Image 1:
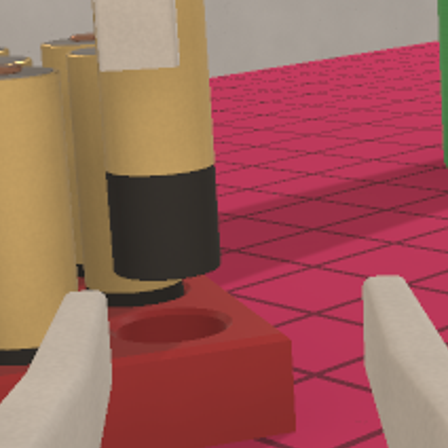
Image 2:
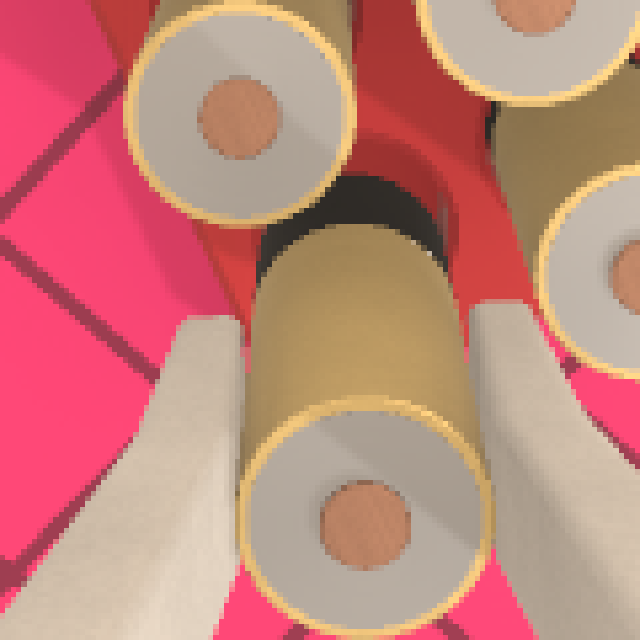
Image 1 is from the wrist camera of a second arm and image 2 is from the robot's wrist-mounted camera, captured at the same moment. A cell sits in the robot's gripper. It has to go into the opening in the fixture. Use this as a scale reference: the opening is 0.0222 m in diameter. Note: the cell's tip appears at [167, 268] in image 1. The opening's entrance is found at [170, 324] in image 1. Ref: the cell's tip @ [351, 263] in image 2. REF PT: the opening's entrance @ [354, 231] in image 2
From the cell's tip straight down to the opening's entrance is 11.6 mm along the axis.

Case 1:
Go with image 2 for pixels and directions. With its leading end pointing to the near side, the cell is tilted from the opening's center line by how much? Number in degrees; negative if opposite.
0
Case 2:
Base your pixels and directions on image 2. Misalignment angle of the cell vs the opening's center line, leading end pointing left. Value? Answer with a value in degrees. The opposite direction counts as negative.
0
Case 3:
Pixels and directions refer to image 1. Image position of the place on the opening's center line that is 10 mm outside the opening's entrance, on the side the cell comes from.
[167, 275]
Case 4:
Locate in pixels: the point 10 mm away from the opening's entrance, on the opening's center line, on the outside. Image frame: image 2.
[356, 256]
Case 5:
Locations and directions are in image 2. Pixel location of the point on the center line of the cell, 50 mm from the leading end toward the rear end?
[360, 429]
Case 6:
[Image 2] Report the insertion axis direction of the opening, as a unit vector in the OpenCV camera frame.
[0.00, -0.27, 0.96]
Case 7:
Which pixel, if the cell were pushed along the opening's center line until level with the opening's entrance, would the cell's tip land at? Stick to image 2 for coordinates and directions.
[350, 233]
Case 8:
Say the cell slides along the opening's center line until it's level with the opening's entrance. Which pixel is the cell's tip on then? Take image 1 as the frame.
[171, 325]
